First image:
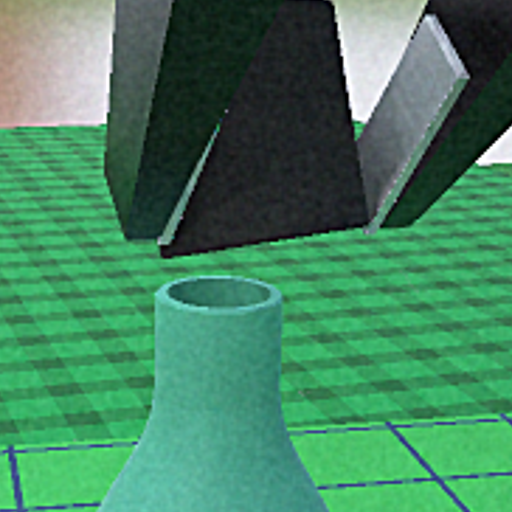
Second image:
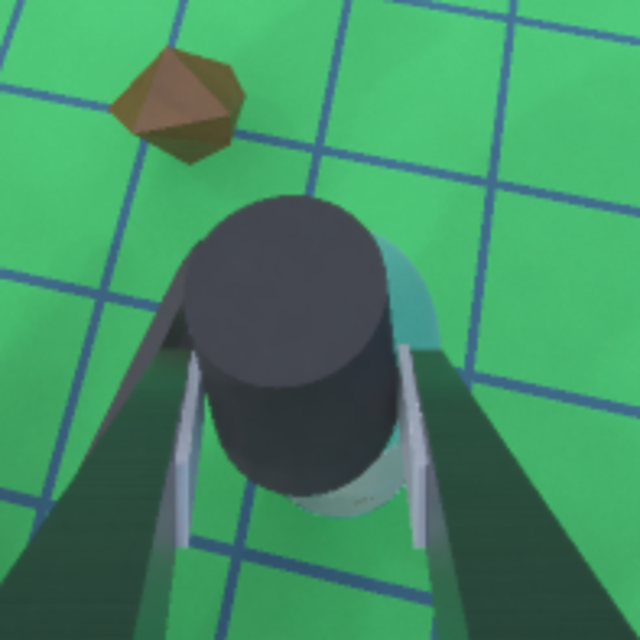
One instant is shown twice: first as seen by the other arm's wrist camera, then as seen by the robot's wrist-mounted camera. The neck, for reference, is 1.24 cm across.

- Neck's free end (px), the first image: (219, 292)
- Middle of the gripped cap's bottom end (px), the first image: (265, 242)
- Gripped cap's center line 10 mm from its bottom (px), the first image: (246, 127)
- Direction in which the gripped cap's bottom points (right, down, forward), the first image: [0.16, 0.99, -0.01]
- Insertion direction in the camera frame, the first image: [-0.02, 0.97, 0.24]
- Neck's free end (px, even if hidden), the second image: (325, 275)
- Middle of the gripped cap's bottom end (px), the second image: (306, 398)
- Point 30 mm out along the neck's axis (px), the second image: (316, 186)
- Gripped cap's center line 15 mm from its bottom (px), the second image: (289, 310)
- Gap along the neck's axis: 8.2 mm
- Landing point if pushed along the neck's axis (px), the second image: (309, 414)
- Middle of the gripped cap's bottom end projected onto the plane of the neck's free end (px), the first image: (262, 334)
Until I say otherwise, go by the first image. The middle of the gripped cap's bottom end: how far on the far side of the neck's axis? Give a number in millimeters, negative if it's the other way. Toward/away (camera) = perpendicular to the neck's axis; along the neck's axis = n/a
-12.6
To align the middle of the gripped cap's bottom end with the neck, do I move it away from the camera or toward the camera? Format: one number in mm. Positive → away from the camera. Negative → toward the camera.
+12.6
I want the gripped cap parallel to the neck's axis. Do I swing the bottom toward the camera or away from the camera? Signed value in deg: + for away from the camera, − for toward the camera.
+14.7
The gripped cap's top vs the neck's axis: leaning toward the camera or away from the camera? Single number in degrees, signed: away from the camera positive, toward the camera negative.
+14.7
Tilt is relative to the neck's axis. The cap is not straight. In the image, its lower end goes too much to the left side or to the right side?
right
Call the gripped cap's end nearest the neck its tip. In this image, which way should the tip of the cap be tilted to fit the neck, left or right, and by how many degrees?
Left, 10.7 degrees
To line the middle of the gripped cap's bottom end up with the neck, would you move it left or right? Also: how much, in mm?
Left, 4.0 mm
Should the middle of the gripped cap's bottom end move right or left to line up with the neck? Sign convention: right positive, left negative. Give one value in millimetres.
-4.0
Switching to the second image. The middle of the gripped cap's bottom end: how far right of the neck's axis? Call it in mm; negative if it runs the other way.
-1.8
